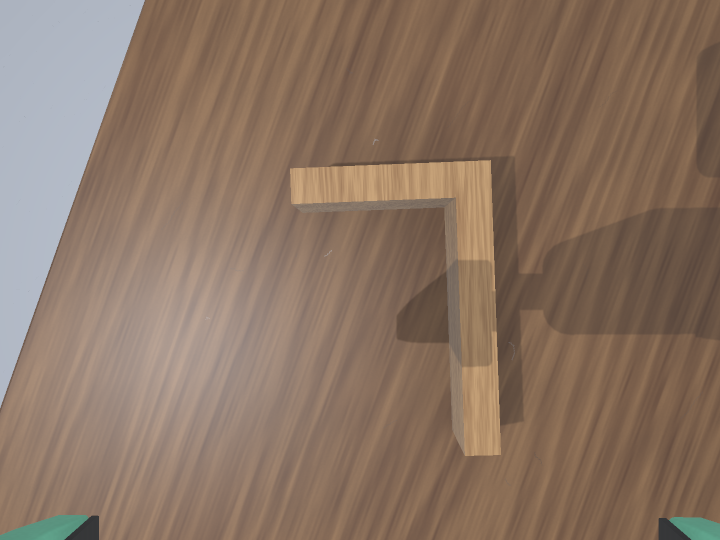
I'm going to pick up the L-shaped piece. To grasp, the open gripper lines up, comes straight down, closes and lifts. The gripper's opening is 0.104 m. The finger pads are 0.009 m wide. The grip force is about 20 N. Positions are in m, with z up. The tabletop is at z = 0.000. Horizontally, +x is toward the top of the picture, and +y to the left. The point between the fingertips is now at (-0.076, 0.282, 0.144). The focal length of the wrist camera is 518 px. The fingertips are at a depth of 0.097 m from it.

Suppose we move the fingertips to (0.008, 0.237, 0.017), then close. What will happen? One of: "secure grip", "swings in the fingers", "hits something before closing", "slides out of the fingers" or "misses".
hits something before closing

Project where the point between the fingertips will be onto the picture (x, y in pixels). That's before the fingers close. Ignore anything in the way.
(478, 188)
